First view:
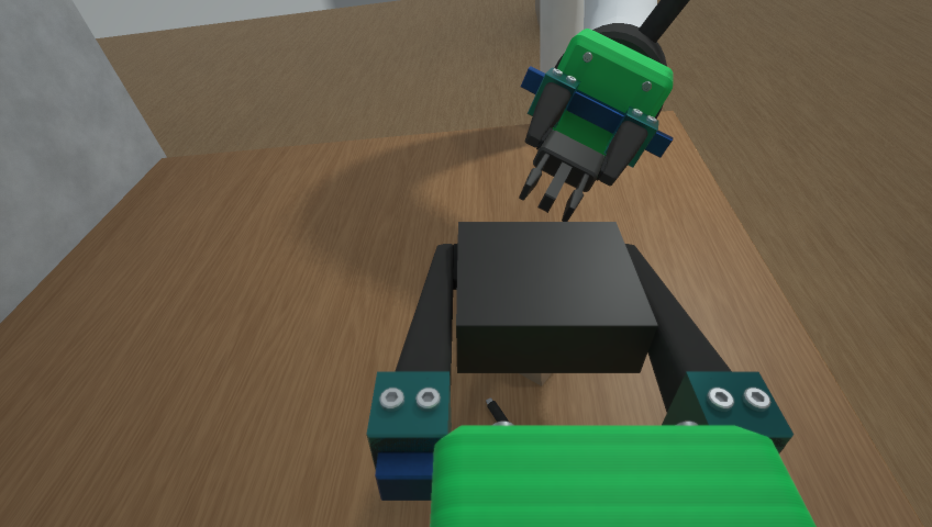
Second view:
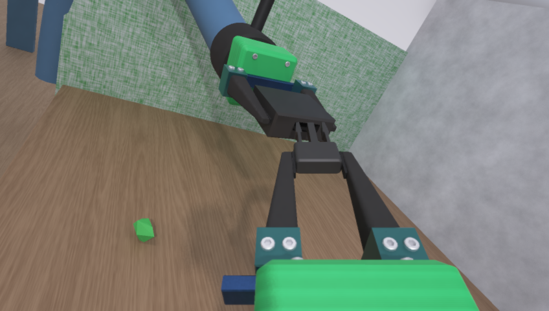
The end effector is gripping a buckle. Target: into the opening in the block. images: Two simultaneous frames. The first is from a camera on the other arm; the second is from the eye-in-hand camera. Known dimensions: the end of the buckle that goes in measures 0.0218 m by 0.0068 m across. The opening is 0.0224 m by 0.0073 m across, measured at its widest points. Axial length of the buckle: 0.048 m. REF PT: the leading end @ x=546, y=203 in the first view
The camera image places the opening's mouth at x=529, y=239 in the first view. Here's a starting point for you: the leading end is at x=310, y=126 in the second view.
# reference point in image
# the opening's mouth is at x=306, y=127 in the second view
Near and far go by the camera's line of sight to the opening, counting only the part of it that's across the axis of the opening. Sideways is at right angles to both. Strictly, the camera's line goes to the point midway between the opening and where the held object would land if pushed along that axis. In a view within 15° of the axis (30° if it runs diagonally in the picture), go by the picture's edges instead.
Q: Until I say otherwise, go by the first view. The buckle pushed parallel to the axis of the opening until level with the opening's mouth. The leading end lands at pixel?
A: x=550, y=222
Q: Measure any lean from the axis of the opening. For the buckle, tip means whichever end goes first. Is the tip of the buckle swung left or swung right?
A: It's swung left.
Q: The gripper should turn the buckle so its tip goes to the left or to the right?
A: So the tip goes to the right.
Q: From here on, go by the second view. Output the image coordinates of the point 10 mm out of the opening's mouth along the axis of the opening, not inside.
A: x=312, y=134
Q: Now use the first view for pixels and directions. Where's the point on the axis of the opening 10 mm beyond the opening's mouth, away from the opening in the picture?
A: x=527, y=222
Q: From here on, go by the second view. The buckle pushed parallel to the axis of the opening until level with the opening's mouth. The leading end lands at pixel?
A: x=302, y=118
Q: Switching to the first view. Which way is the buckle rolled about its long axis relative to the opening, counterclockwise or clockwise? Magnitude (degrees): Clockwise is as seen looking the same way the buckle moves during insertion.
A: 19 degrees counterclockwise
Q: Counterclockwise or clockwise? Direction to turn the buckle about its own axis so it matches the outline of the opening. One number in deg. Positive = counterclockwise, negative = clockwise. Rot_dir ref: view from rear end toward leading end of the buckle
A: -19
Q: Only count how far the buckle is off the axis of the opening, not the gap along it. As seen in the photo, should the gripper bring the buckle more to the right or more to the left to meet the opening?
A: It should bring it more to the left.
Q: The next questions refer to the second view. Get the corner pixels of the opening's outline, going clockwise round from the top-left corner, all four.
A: x=295, y=121, x=320, y=124, x=316, y=133, x=292, y=130
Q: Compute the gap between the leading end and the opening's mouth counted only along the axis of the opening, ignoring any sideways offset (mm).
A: 11.8
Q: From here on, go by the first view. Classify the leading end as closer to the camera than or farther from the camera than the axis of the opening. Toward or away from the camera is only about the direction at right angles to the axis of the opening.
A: closer
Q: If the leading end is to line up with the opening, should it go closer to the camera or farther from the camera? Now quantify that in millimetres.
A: 5.1 mm farther
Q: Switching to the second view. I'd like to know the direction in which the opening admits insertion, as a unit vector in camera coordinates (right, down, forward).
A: [-0.36, -0.57, 0.73]
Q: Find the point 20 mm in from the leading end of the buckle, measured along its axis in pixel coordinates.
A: x=313, y=141
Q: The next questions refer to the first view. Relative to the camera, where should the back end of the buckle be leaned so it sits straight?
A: Toward the camera
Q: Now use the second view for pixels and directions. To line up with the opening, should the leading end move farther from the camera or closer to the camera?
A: farther
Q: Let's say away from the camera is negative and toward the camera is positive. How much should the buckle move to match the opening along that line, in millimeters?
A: -9.2 mm
